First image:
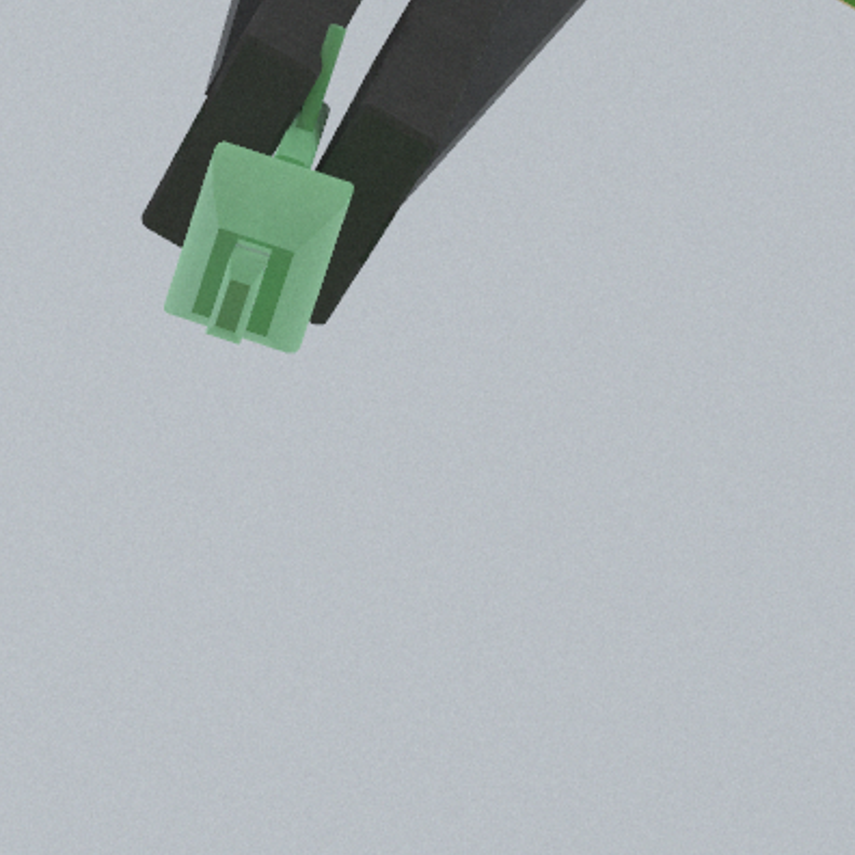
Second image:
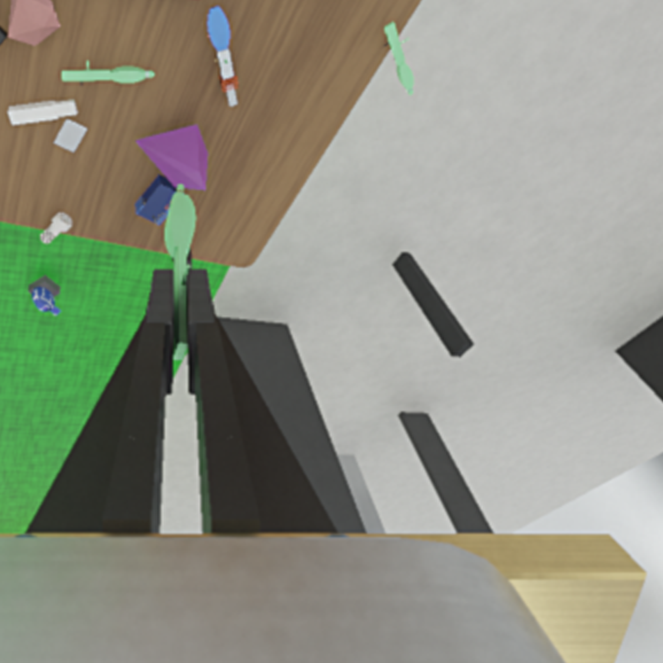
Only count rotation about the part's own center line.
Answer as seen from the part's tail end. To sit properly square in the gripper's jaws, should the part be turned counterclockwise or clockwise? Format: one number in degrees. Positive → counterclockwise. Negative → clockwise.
11.9
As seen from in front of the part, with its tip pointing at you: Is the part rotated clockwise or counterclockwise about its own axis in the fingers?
Counterclockwise
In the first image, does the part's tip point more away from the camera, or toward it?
Toward
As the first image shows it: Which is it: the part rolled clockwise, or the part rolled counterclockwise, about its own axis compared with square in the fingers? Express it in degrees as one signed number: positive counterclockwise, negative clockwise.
11.9
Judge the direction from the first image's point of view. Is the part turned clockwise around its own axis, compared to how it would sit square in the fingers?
No
